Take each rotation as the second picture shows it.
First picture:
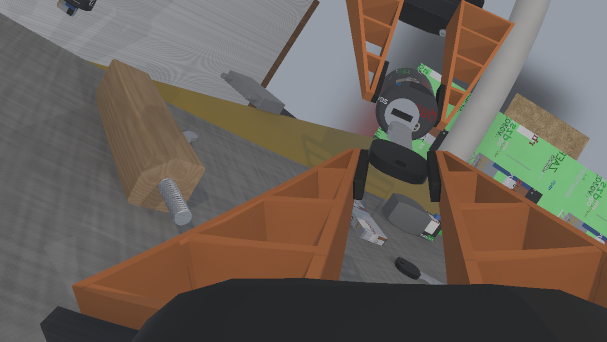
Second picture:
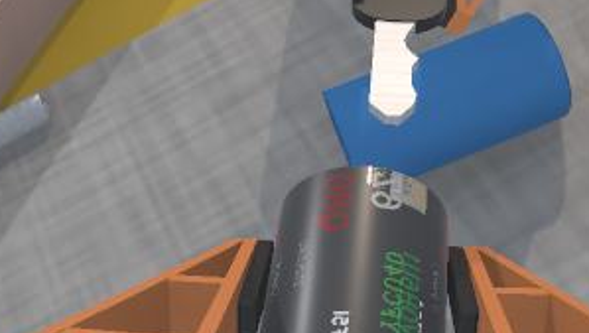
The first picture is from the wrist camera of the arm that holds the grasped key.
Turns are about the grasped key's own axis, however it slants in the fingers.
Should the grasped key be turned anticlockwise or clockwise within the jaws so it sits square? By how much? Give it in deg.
clockwise, 22°
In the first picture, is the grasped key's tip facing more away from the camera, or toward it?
away
